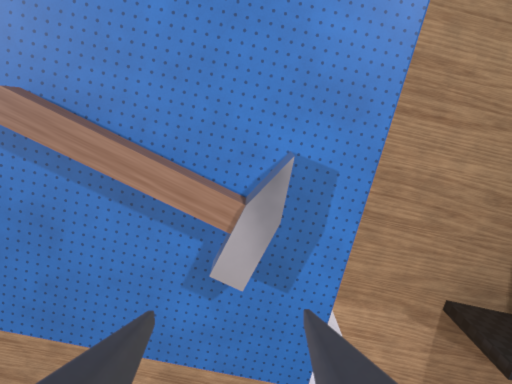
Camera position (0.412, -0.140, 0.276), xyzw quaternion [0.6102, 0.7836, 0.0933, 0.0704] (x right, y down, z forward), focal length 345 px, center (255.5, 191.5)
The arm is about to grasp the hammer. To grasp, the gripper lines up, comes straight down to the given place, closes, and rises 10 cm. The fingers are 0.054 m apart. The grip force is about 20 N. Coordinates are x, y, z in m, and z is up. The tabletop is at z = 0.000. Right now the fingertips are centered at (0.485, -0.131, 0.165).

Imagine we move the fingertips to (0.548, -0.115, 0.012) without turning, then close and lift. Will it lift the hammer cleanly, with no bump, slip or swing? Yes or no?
No

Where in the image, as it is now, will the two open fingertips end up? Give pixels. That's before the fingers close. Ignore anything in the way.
(211, 279) and (275, 278)

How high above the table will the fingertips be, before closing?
0.012 m
